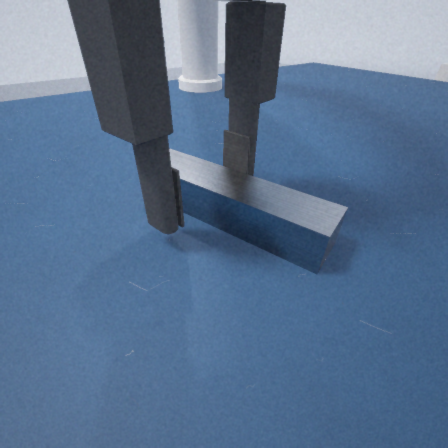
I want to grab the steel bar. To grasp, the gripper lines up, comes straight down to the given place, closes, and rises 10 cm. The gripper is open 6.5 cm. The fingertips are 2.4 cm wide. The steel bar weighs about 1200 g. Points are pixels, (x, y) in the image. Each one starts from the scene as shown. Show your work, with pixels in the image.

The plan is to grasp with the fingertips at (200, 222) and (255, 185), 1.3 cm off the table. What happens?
Way in: clear.
The fingers overlap it by 1.7 cm from their tips.
Width at the pads: 3.6 cm
Once gripped, the pads press on it about 5° from head-on.
Weight: about 1200 g
Center of mass: (230, 200), 0.1 cm horizontally from the middle of where it's gripped
The pads can hold that.
Answer: It's held firmly, and lifts cleanly.

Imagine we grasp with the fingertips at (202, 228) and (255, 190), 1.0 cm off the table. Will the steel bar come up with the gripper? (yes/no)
Way in: clear.
The fingers overlap it by 2.1 cm from their tips.
Width at the pads: 3.5 cm
Once gripped, the pads press on it head-on.
Weight: about 1200 g
Center of mass: (230, 200), 0.2 cm horizontally from the middle of where it's gripped
The pads can hold that.
Answer: yes

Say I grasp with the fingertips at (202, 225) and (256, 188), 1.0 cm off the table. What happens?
Way in: clear.
The fingers overlap it by 2.1 cm from their tips.
Width at the pads: 3.6 cm
Once gripped, the pads press on it head-on.
Weight: about 1200 g
Center of mass: (230, 200), 0.0 cm horizontally from the middle of where it's gripped
The pads can hold that.
Answer: It's held firmly, and lifts cleanly.

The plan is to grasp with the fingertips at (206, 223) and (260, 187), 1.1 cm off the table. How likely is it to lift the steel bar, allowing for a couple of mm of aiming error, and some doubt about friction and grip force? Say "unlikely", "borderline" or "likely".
Way in: clear.
The fingers overlap it by 2.0 cm from their tips.
Width at the pads: 3.5 cm
Once gripped, the pads press on it head-on.
Weight: about 1200 g
Center of mass: (230, 200), 0.2 cm horizontally from the middle of where it's gripped
The pads can hold that.
Answer: likely

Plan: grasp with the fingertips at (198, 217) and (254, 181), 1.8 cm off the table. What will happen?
Way in: clear.
The fingers overlap it by 1.3 cm from their tips.
Width at the pads: 3.6 cm
Once gripped, the pads press on it about 5° from head-on.
Weight: about 1200 g
Center of mass: (230, 200), 0.1 cm horizontally from the middle of where it's gripped
The pads can hold that.
Answer: It's held firmly, and lifts cleanly.
